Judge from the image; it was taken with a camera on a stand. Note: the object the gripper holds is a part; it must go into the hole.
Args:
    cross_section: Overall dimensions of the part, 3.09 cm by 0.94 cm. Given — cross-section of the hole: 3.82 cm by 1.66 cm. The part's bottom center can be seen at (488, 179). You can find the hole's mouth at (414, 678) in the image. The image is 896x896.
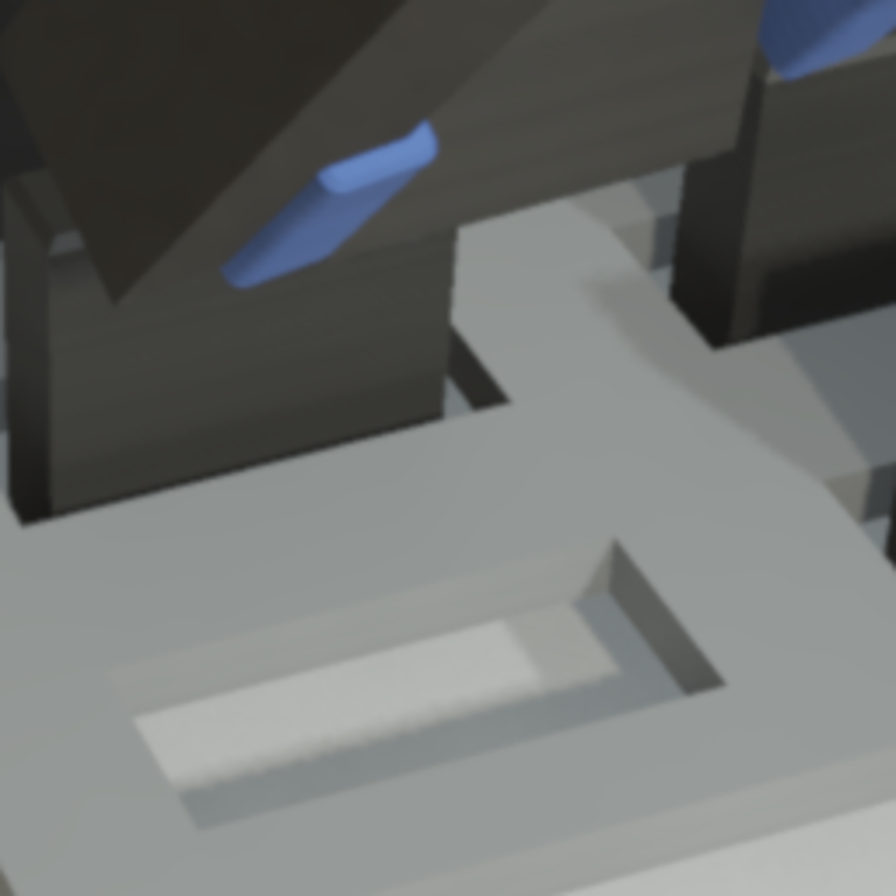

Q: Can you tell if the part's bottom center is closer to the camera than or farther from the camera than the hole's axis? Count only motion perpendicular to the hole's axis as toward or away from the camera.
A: Farther
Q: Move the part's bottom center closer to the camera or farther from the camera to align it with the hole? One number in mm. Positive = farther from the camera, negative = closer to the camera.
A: -6.9
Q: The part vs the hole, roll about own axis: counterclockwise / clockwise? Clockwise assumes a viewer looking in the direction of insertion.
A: Counterclockwise
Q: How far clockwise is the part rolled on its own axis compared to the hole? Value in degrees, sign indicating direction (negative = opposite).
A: -10.2
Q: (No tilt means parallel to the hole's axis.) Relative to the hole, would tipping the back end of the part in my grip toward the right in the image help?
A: No
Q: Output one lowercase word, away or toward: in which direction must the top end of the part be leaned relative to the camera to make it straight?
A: toward
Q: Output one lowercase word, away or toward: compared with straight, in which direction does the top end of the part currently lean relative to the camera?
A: away
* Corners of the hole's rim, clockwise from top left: (104, 670), (614, 536), (728, 685), (198, 831)
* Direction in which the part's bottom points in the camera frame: [-0.04, 0.77, 0.64]
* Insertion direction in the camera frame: [0.04, 0.72, 0.69]
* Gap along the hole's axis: 35.9 mm
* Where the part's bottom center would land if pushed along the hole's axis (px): (452, 613)
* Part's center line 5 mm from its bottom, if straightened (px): (494, 112)
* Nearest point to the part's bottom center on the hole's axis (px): (447, 243)
